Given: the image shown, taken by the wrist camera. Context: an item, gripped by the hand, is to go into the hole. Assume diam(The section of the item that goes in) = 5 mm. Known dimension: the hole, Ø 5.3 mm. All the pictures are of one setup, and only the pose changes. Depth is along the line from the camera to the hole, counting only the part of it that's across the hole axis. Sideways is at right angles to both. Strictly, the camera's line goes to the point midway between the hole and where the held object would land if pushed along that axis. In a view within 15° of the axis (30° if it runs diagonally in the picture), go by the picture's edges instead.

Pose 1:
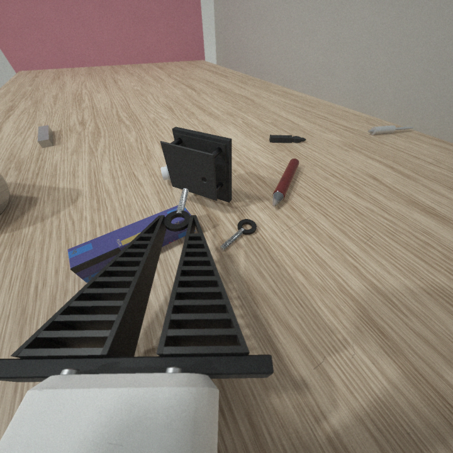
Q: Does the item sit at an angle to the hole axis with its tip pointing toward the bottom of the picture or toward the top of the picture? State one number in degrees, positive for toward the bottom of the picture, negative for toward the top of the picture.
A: -19

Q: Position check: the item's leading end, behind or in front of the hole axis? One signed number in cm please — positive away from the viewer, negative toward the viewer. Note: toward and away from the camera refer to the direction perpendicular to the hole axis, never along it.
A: -0.19

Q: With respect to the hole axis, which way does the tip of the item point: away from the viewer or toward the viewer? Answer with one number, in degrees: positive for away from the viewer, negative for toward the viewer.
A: 19
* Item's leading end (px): [185, 190]
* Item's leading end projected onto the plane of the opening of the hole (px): [201, 175]
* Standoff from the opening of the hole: 2.44 cm

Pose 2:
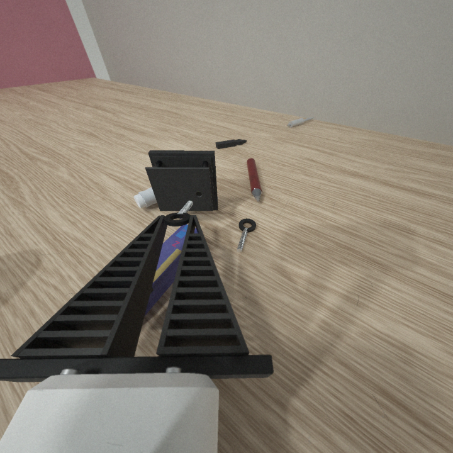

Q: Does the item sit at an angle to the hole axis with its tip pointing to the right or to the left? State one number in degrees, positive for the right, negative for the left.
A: 9

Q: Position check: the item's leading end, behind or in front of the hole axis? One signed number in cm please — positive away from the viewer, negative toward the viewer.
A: -0.16

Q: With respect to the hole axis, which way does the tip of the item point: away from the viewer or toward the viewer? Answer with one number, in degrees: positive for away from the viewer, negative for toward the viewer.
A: 18
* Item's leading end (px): [190, 203]
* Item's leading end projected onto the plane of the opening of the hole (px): [193, 191]
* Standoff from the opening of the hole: 1.70 cm

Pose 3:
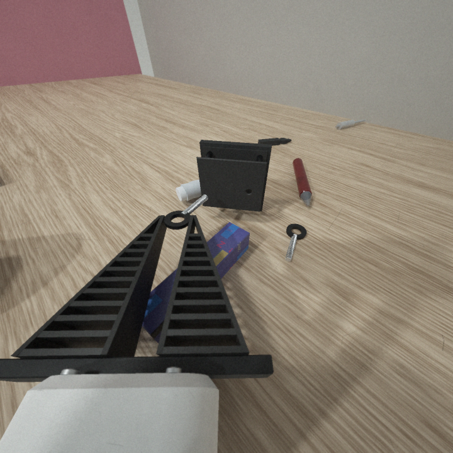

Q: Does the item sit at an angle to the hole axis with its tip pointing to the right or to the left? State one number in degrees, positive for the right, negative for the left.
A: 20

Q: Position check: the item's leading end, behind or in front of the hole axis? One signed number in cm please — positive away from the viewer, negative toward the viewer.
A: 0.93

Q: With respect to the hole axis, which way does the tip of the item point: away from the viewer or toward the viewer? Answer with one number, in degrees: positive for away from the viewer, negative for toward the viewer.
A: 0
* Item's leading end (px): [205, 197]
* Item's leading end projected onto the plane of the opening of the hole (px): [208, 189]
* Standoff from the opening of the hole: 1.08 cm

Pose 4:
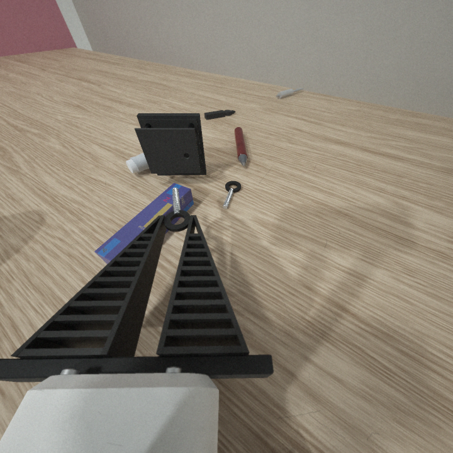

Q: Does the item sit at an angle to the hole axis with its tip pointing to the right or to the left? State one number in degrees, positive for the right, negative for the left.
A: -11

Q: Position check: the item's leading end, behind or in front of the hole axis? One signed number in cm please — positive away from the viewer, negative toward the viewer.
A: -0.17

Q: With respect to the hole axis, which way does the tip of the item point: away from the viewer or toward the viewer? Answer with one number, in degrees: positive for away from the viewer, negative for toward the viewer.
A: 5
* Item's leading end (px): [175, 189]
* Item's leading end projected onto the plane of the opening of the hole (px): [184, 153]
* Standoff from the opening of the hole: 5.56 cm

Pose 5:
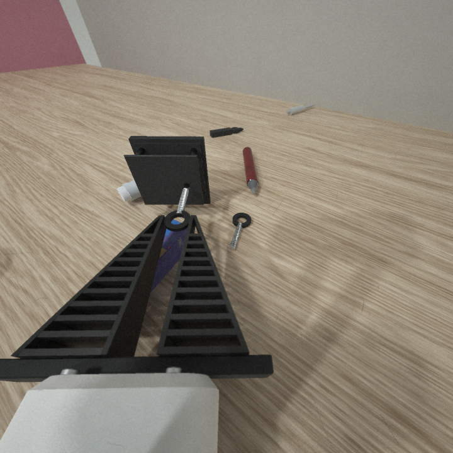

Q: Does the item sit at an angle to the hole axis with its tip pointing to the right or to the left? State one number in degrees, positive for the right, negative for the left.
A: 0

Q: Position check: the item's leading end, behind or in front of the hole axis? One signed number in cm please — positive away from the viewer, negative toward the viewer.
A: 0.00

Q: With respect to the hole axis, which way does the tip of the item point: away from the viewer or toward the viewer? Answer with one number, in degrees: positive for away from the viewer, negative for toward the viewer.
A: 0
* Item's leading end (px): [185, 190]
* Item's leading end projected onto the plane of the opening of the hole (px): [187, 186]
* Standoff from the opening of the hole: 0.57 cm

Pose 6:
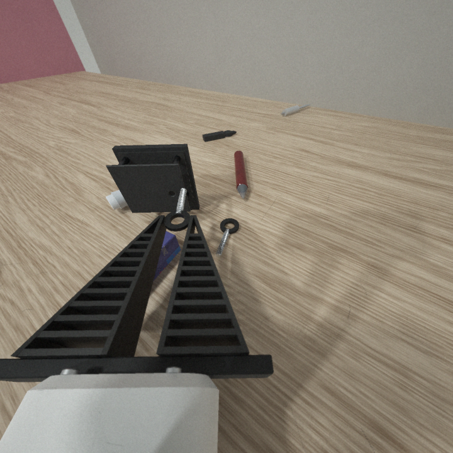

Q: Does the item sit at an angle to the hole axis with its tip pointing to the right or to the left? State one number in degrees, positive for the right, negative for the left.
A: -3

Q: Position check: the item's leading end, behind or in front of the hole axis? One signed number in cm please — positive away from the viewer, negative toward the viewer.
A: -0.82
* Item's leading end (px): [183, 190]
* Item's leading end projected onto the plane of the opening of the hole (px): [183, 189]
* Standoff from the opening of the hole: 0.09 cm

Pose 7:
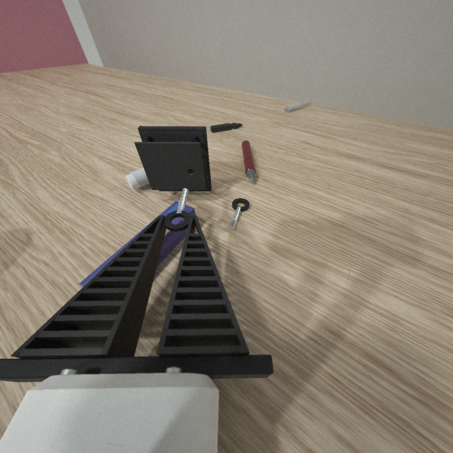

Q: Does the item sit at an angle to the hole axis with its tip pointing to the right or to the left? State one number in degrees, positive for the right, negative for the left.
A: 0

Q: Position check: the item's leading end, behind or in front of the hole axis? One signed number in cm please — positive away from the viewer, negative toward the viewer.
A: 0.00

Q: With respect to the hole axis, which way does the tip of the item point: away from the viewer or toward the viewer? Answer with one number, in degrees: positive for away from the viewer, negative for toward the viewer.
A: 0
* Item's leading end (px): [185, 190]
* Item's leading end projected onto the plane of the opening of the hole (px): [190, 171]
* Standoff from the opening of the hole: 2.82 cm

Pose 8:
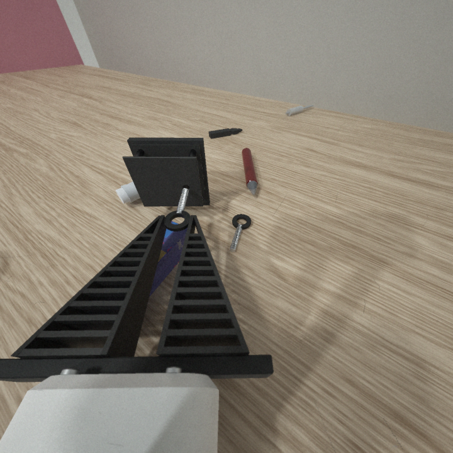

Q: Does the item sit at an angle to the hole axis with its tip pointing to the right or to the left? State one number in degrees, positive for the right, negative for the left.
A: 0

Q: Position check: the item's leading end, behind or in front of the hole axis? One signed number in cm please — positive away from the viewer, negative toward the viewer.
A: 0.00

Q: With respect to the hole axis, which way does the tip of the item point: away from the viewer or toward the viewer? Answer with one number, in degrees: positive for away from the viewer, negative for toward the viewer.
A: 0
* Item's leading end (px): [185, 190]
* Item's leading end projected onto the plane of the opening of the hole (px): [186, 187]
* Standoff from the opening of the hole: 0.36 cm
